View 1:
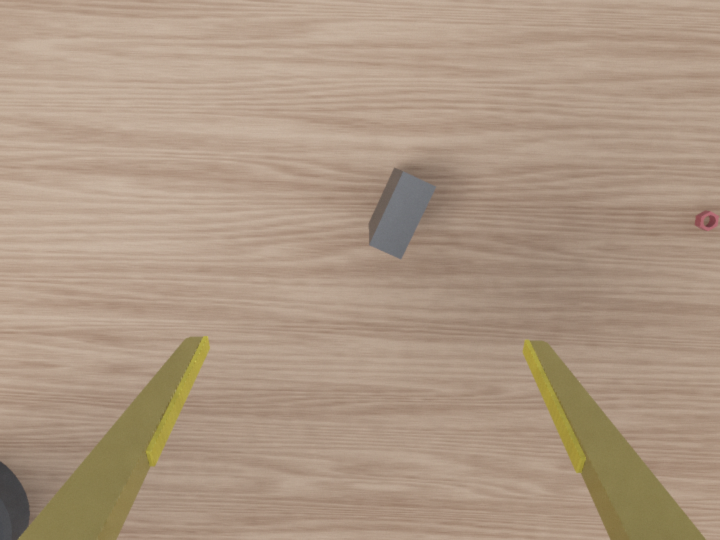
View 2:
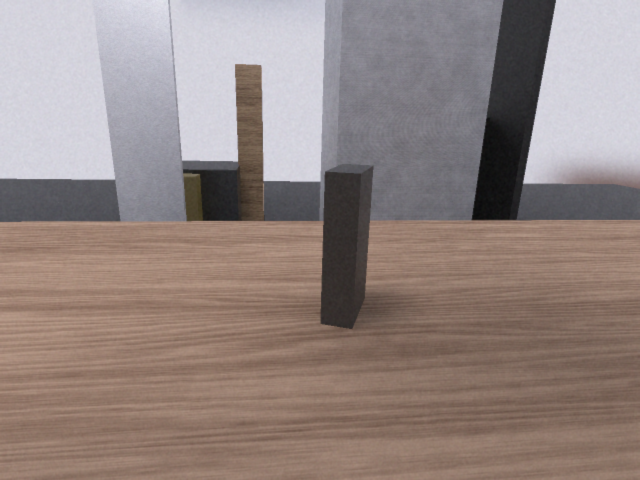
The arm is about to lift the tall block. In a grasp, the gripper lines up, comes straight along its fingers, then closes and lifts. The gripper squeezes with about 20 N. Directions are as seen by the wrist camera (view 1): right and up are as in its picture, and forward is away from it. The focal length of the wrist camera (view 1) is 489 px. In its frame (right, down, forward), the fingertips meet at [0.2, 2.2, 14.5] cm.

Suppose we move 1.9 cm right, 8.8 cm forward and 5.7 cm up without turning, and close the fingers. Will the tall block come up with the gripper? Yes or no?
Yes
